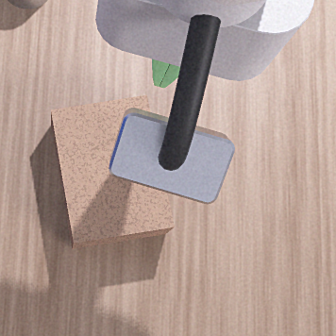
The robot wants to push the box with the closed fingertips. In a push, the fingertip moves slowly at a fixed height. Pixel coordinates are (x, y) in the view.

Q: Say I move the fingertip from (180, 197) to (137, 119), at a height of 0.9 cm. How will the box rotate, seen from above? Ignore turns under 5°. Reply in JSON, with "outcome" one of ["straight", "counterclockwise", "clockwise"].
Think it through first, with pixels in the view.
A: In the view, it goes mostly up.
The center of mass is at (109, 172).
The push's line passes right of the center of mass.
Pushing up, right of the center of mass, turns it counterclockwise.
Answer: {"outcome": "counterclockwise"}
